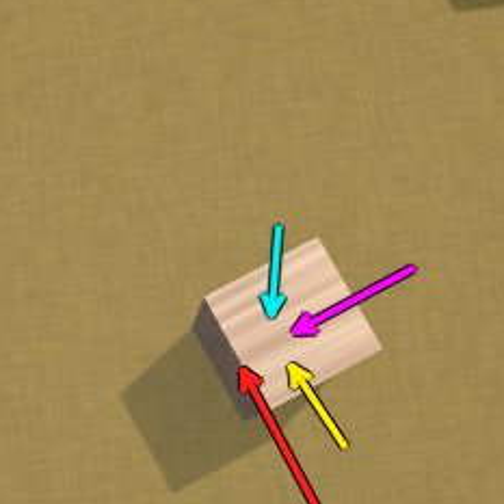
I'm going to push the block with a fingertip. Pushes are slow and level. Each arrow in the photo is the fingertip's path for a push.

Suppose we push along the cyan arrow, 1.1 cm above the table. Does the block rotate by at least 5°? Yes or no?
Yes
